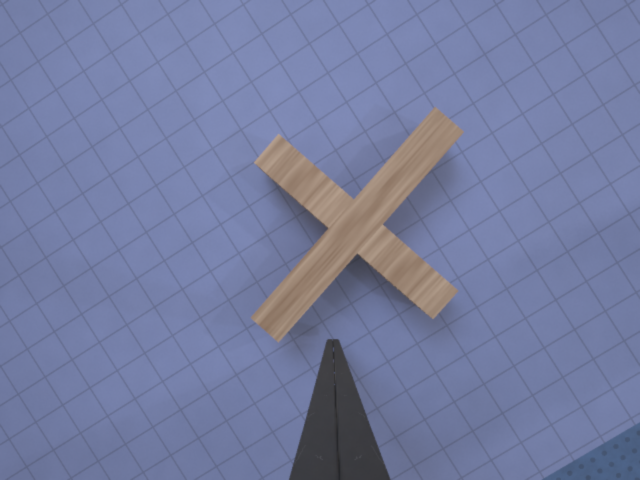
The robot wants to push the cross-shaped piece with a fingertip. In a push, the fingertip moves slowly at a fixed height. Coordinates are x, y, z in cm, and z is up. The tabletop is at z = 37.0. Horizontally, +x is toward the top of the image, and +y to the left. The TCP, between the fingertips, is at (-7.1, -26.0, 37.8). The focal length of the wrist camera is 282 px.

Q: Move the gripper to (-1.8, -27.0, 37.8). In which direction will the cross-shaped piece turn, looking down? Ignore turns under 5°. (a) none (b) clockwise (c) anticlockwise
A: a
